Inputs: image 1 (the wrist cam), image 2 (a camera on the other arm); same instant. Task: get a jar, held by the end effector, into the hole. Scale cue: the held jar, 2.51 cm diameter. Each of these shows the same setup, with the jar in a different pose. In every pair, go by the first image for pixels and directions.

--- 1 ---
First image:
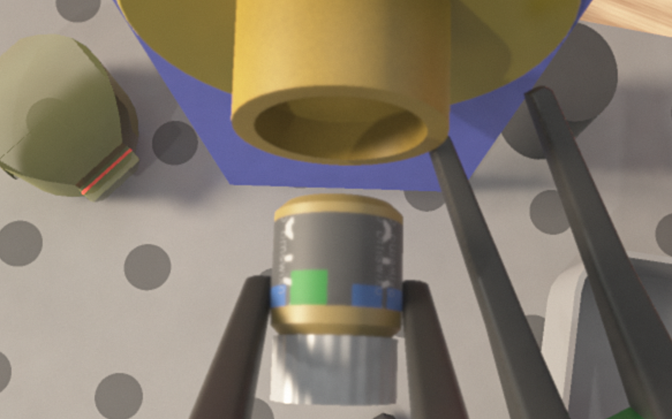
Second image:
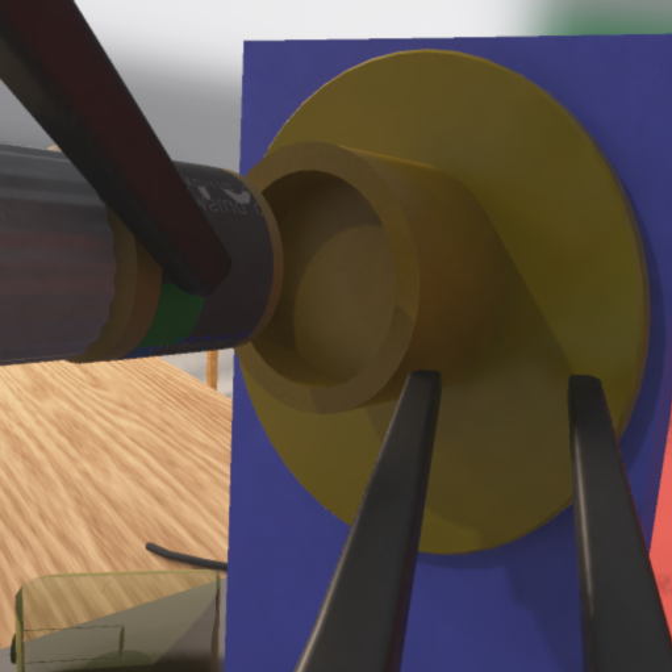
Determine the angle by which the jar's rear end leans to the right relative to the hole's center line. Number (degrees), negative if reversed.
0

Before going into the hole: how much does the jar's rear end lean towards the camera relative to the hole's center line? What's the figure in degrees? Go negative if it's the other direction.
0

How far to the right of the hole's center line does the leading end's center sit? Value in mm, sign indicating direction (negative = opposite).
0.2

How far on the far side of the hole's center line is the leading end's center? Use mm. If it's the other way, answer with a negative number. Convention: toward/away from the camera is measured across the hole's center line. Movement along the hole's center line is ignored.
-3.1

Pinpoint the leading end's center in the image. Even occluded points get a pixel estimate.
[339, 207]

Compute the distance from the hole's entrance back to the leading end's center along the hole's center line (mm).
16.5 mm

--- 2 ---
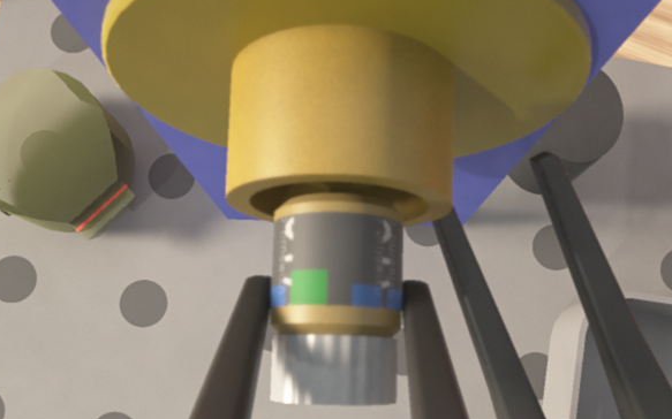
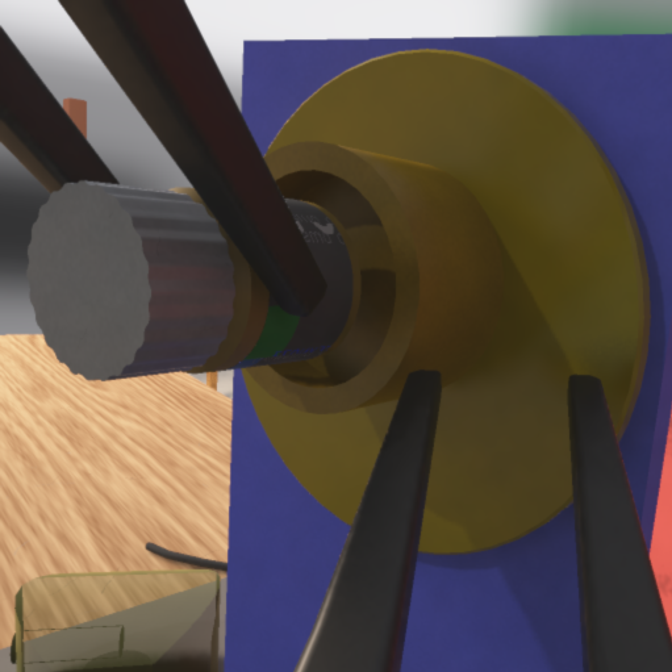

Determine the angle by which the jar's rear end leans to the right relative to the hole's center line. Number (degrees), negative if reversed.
0

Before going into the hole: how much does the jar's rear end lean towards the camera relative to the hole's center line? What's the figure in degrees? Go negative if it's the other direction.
0

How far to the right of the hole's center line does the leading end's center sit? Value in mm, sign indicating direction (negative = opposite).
0.0

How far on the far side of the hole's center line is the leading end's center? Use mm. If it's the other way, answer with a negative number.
0.0

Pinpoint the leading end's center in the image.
[339, 207]

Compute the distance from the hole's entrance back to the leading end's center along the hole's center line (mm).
0.1 mm

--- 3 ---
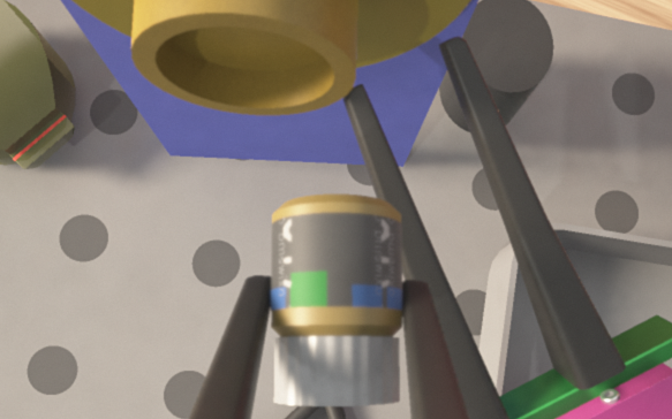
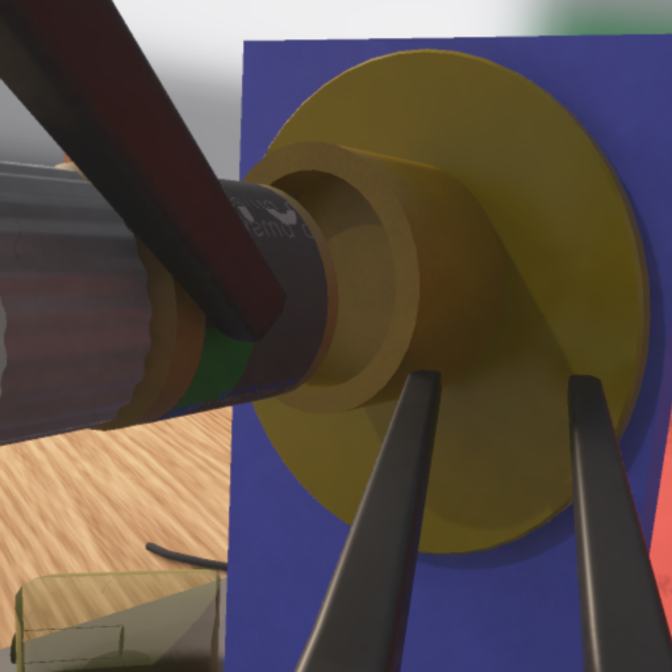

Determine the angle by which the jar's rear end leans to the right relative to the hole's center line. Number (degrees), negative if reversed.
2

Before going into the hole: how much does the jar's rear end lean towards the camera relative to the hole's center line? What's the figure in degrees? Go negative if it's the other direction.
-1

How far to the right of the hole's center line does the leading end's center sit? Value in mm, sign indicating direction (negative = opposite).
18.8

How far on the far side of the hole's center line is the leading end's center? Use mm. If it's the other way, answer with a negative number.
-2.2

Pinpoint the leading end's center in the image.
[336, 207]

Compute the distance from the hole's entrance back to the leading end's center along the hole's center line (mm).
27.0 mm

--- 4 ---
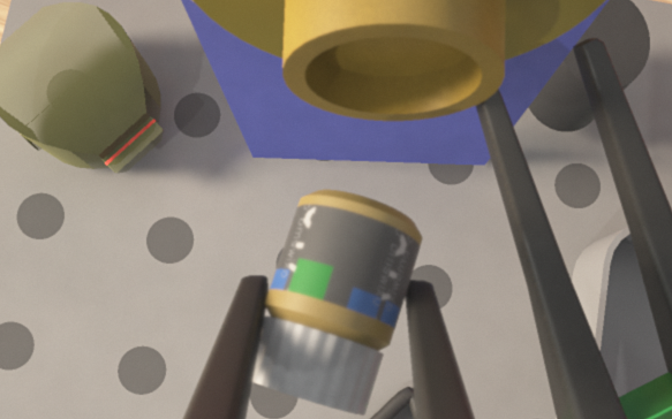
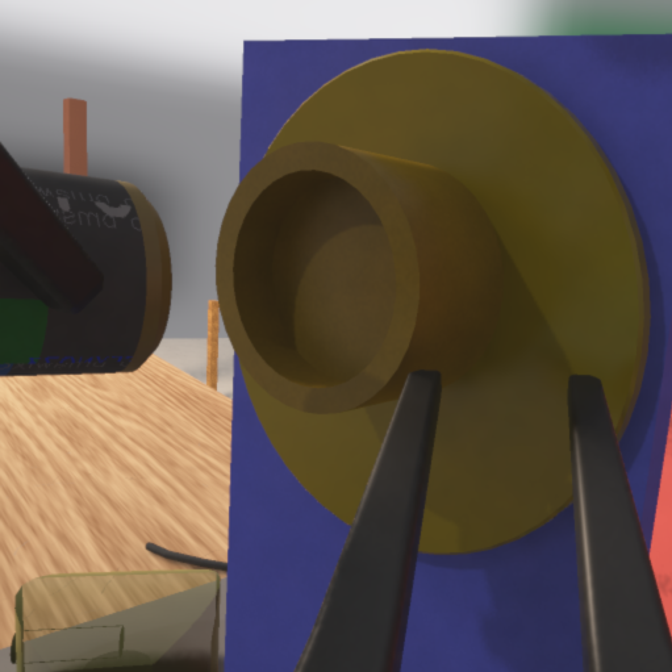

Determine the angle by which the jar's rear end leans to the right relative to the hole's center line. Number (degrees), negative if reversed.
-16

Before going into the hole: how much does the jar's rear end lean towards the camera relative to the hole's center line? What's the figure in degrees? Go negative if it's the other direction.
2

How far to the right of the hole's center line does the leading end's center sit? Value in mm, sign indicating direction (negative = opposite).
-5.0

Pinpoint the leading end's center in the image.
[364, 211]

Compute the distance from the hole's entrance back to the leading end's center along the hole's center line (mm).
26.8 mm
